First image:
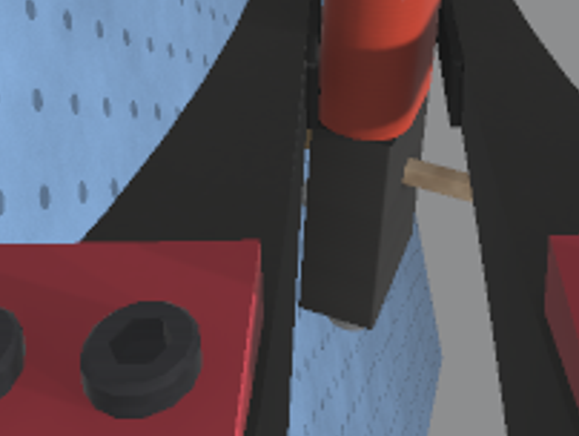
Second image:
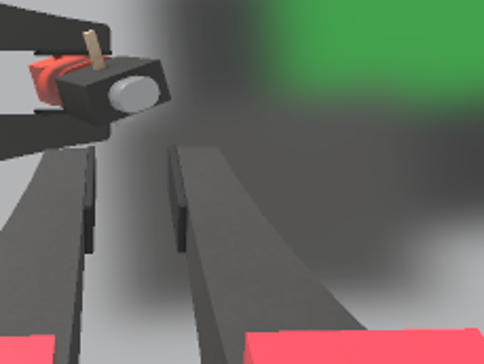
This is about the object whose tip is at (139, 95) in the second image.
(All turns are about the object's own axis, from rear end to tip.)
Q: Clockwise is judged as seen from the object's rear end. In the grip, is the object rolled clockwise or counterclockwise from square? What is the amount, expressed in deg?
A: 18.9° clockwise
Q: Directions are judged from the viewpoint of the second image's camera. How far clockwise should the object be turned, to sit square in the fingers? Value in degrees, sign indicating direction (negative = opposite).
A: +18.9
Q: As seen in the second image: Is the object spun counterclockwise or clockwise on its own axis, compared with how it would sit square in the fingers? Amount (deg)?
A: 18.9° counterclockwise
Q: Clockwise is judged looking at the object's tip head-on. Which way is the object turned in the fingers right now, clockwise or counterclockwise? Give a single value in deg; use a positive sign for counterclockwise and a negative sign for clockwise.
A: +18.9
